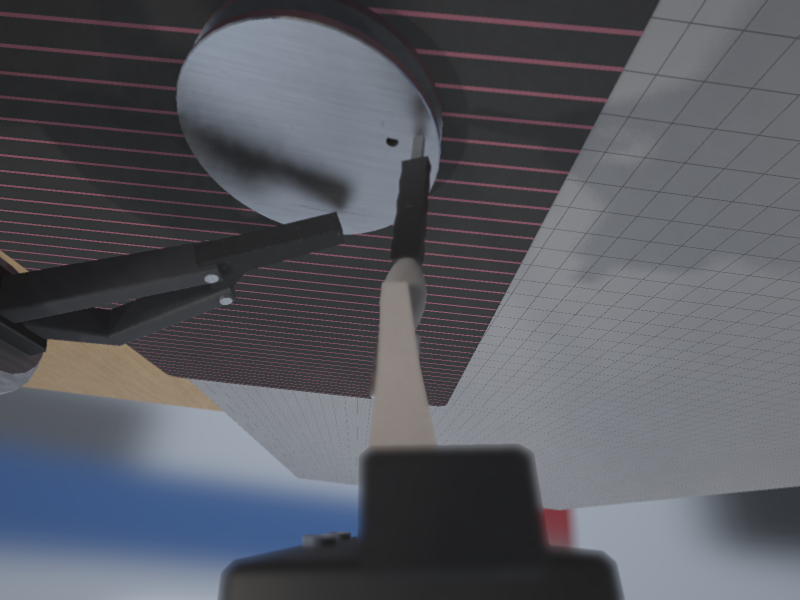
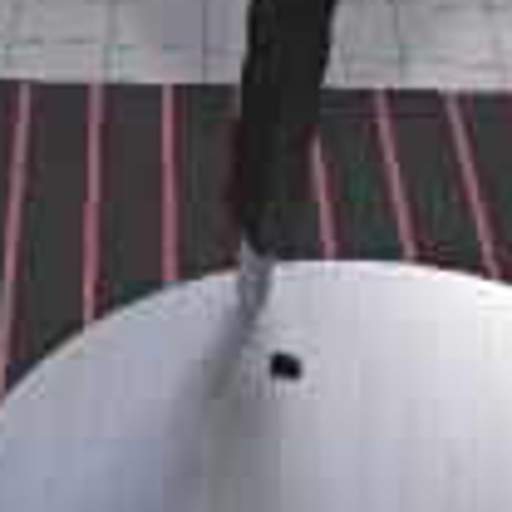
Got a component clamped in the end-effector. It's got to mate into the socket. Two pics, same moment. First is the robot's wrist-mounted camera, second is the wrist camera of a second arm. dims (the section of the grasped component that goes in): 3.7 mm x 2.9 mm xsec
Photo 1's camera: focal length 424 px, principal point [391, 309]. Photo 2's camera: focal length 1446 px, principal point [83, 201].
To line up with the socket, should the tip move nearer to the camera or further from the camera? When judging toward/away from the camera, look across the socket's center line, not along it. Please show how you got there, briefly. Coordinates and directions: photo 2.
Photo 2: tip at [248, 304], socket at [282, 367]
Photo 1: tip at [419, 136], socket at [392, 141]
Let g be the gap along the axis, d the offset away from photo 2's camera, and s the offset to the right in photo 2
s ≈ -4.2 mm
In photo 2 it looks 5.8 mm out along the axis: 0.66 g + 0.76 d + 0.02 s = 5.8
In photo 1 it looks 7.9 mm across the axis (right is positive): 1.0 d - 0.07 s = 7.9
Solving: g = 0.2 mm, d = 7.6 mm
So: Nearer

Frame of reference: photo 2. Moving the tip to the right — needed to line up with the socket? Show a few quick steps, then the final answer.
Tip at [248, 304], socket at [282, 367]
Gap along the axis ≈ 0.2 mm
Pushed straight in, it lands at [248, 305]
Its miss has a component of 42.4 px to the left
Scale that way ≈ 10.09 px/mm
Offset = 42.4 / 10.09 = 4.2 mm
So: Yes

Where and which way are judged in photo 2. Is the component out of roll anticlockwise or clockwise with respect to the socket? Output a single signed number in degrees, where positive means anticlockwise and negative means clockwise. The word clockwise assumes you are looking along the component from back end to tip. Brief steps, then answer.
Across its tip, its midline runs from [240, 306] to [257, 302]
Matched to the socket, that would run from [239, 302] to [257, 305]
So it's rolled about 30° anticlockwise
So: 30
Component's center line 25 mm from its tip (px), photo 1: [412, 200]
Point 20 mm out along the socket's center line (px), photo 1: [384, 190]
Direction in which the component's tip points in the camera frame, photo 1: [0.10, -0.88, 0.46]
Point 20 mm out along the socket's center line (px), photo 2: [305, 220]
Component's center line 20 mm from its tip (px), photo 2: [270, 156]
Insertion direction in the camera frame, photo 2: [-0.01, 0.73, 0.69]
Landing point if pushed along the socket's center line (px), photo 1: [419, 136]

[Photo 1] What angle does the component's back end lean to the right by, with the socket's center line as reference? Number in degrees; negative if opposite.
0
